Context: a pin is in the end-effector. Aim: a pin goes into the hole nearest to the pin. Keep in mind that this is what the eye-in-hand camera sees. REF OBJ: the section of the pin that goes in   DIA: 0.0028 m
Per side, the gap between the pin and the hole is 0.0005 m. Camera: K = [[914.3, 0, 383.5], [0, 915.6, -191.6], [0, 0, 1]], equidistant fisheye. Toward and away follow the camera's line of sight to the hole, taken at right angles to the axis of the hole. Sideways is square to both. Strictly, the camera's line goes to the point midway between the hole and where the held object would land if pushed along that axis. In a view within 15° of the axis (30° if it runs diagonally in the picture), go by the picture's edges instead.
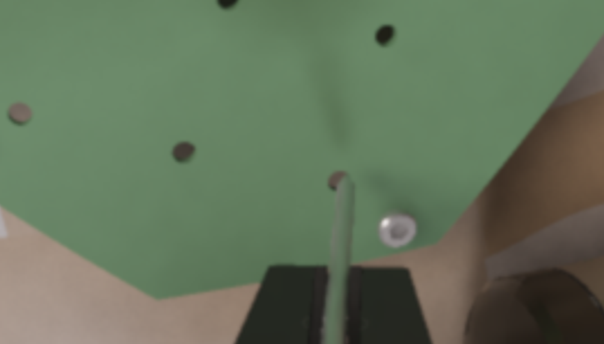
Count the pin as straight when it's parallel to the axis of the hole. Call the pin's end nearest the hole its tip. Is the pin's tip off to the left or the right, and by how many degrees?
The right, 16°

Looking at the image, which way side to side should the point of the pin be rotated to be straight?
Left

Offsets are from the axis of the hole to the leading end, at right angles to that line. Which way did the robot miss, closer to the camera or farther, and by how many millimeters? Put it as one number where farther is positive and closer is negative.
-1.8 mm

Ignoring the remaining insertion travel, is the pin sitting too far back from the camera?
No.

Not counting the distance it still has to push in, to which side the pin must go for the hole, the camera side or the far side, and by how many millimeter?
To the far side, 1.8 mm.

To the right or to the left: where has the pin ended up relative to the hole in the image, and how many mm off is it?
To the right, 1.6 mm

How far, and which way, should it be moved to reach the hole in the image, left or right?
1.6 mm left
